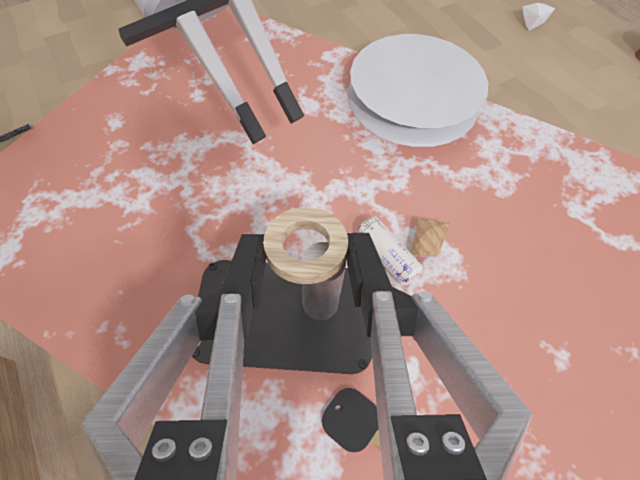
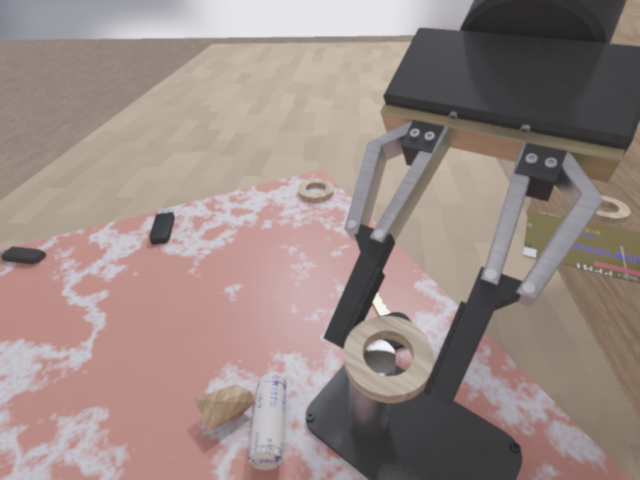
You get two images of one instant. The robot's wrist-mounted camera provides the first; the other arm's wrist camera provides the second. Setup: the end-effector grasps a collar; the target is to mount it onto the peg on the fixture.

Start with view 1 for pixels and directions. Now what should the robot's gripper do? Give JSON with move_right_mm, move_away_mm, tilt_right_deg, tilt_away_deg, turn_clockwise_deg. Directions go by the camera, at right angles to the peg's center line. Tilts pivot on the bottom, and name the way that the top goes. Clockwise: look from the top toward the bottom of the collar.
{"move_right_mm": 8.7, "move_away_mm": -2.8, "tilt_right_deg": 0, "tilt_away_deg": -6, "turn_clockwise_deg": 0}
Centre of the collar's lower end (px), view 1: (305, 248)
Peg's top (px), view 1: (323, 261)
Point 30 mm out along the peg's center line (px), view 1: (326, 229)
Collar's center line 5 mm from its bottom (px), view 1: (305, 242)
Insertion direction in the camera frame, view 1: [-0.01, 0.48, 0.88]
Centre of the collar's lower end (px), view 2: (387, 360)
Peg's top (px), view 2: (373, 356)
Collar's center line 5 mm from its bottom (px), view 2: (387, 354)
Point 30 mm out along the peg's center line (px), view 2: (376, 314)
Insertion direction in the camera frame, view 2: [0.03, 0.79, 0.61]
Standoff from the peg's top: 8 mm
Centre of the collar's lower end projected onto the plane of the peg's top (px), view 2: (386, 370)
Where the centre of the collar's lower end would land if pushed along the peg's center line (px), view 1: (305, 255)
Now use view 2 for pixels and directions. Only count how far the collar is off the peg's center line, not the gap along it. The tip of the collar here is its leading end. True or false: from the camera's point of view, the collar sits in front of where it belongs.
True
